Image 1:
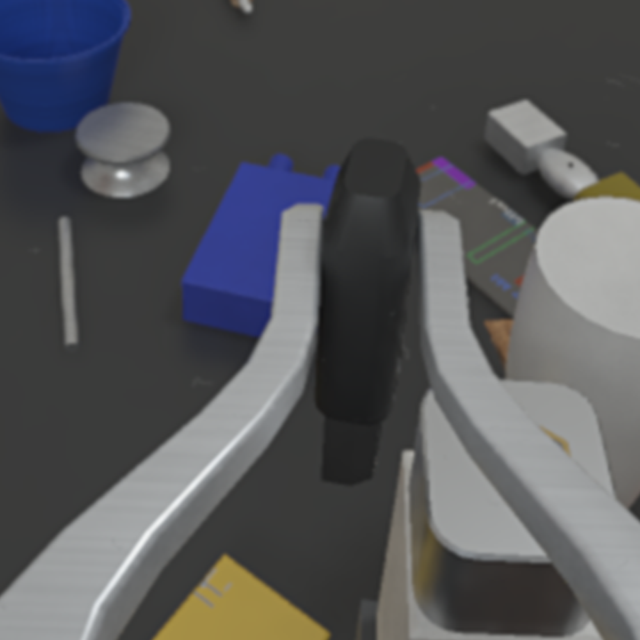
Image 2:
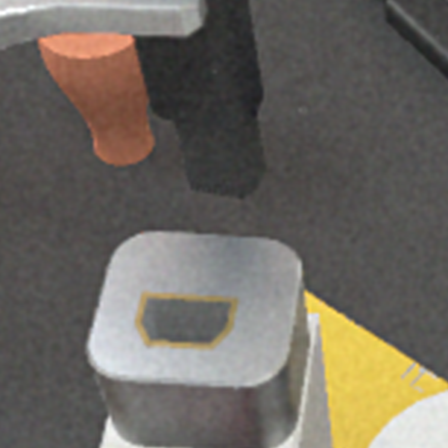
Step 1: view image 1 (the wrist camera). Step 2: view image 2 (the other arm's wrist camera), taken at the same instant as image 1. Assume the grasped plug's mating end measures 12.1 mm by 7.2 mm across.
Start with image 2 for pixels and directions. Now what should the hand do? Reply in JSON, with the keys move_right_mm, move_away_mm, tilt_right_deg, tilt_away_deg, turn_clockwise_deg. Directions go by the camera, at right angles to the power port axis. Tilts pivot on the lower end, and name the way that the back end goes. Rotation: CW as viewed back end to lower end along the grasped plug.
{"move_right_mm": -10.3, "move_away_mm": -25.9, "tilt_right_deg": 1, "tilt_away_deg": -2, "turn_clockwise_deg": -9}
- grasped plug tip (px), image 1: (353, 448)
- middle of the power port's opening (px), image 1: (540, 469)
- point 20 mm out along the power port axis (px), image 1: (566, 380)
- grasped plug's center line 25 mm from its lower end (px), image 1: (362, 337)
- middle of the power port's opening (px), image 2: (184, 321)
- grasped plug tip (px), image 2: (224, 179)
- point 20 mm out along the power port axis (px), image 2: (164, 237)
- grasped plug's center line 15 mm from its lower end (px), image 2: (210, 113)
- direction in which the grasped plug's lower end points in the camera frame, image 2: [-0.03, 0.61, 0.79]
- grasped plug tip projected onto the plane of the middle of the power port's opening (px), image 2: (224, 182)
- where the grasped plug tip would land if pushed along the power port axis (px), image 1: (352, 451)
